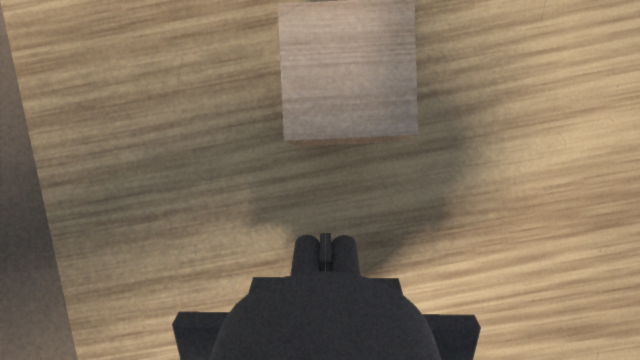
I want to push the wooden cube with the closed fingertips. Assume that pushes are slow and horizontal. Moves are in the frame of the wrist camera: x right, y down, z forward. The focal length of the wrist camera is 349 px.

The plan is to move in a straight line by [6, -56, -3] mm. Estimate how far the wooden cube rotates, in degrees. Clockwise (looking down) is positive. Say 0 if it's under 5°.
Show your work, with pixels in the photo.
The push goes from [325, 249] to [340, 119].
In the photo, it goes mostly up.
The center of mass is at [344, 84]. Projected to the push's height, it's at [343, 88].
The push's line passes through the center of mass.
Pushing up, through the center of mass, slides it with almost no turn.
Answer: 0
